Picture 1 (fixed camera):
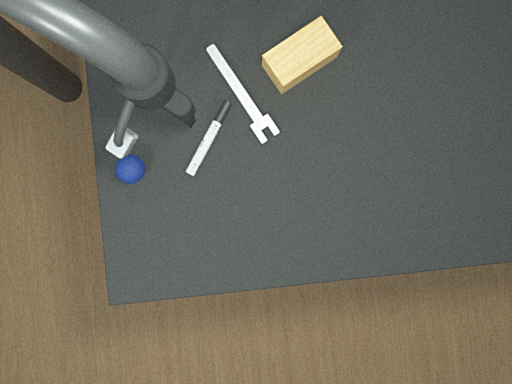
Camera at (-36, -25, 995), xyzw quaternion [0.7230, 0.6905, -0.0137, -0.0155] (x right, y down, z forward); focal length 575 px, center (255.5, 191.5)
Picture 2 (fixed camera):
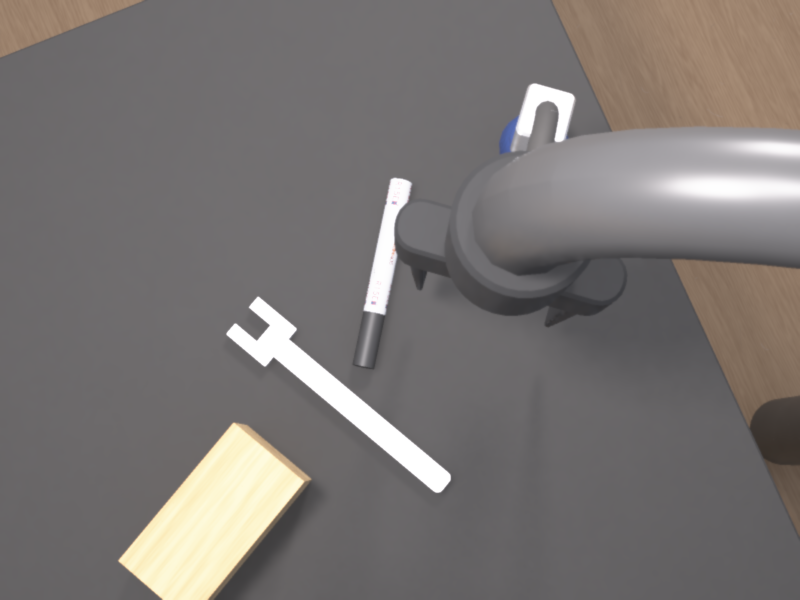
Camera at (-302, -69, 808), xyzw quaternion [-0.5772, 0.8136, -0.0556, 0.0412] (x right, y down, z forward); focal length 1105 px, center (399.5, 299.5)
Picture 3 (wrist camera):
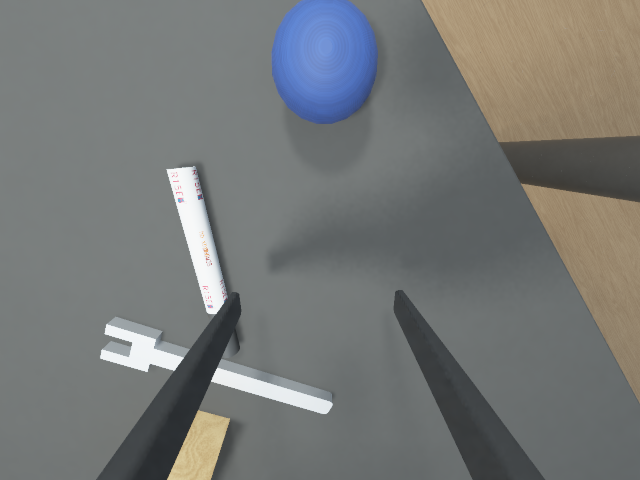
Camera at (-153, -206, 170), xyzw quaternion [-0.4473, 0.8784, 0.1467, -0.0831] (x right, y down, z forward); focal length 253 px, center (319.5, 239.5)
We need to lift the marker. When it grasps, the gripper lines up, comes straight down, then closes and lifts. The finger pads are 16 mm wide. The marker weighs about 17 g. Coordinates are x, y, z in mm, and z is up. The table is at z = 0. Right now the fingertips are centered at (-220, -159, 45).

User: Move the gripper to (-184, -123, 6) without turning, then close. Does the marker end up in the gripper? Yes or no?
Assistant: Yes

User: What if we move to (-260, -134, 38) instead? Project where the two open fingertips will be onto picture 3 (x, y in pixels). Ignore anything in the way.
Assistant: (255, 358) and (389, 356)

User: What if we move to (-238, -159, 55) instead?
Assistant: (258, 336) and (416, 334)

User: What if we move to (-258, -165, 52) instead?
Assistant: (289, 349) and (440, 347)

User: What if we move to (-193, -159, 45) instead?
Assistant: (207, 268) and (369, 266)

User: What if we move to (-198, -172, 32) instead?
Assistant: (239, 253) and (389, 251)

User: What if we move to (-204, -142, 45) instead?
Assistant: (199, 298) and (355, 296)

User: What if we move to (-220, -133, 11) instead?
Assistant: (226, 294) and (349, 292)

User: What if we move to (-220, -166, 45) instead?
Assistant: (250, 295) and (405, 293)
